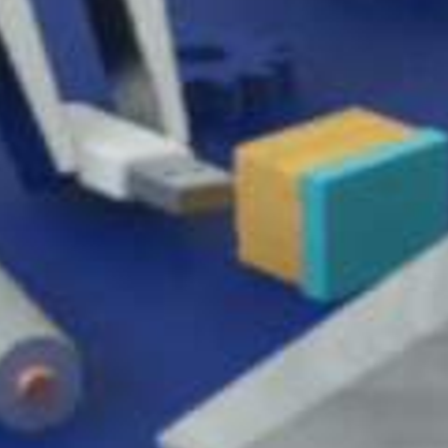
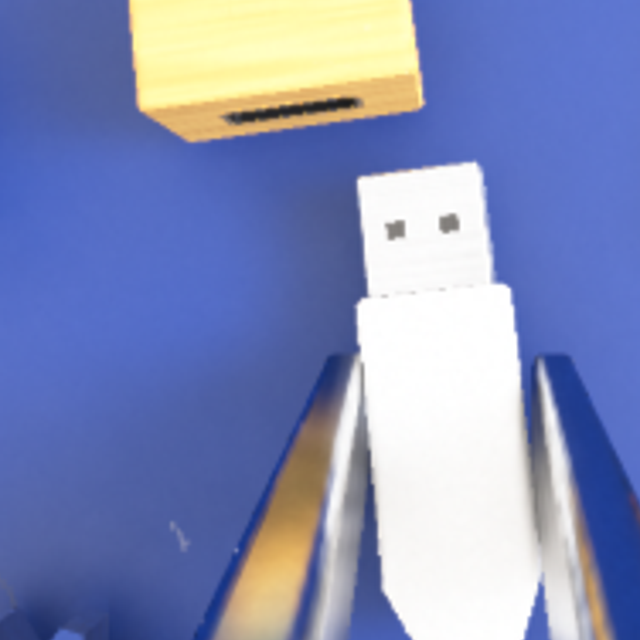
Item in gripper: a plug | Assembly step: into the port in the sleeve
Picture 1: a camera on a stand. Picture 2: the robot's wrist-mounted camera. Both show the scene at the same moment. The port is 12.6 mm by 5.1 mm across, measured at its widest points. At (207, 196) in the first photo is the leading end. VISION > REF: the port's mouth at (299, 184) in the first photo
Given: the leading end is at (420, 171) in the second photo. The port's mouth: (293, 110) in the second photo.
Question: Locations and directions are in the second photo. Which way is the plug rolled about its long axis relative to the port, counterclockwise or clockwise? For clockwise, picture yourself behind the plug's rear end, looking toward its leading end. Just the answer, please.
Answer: counterclockwise

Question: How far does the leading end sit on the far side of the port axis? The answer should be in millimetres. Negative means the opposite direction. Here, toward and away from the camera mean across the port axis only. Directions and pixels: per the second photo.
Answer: 0.2

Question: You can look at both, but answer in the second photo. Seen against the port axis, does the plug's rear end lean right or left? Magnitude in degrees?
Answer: left, 2°

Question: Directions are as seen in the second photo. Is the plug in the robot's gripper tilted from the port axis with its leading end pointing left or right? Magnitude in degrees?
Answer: right, 2°

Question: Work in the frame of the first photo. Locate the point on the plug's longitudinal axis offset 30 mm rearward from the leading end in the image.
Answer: (84, 143)

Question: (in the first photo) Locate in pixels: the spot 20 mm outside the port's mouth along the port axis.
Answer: (211, 149)

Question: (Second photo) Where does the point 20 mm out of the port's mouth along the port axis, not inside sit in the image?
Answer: (317, 311)

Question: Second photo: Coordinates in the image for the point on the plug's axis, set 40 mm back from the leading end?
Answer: (466, 595)

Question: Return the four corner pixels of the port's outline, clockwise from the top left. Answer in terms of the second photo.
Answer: (224, 114), (353, 96), (358, 106), (235, 123)

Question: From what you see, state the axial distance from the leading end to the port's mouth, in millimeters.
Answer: 7.8 mm

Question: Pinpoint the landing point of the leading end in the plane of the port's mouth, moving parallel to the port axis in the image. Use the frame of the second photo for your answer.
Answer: (409, 96)

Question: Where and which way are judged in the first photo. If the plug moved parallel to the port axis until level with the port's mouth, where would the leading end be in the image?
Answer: (242, 210)
